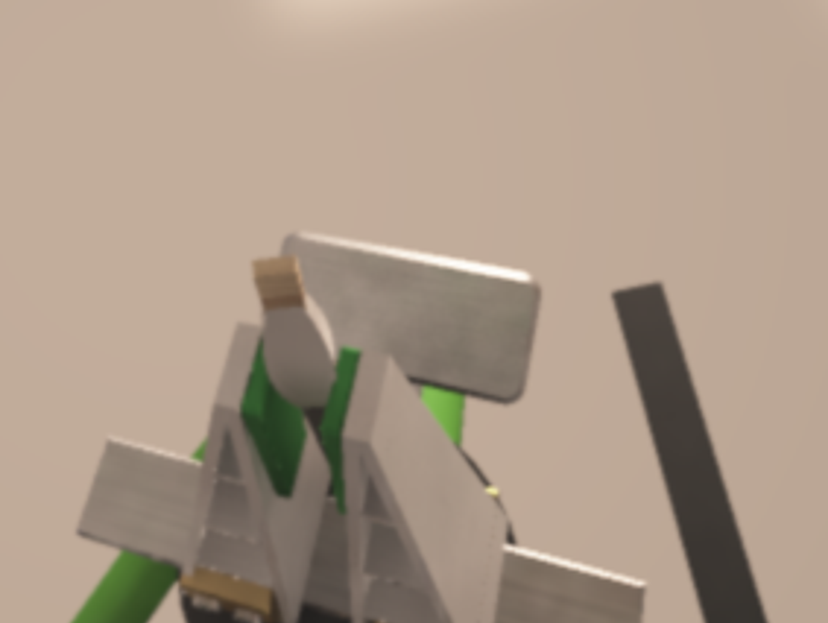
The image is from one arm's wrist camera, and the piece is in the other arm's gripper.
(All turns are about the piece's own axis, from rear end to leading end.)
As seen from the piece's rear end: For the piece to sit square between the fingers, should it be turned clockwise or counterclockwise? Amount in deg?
Counterclockwise, 19°
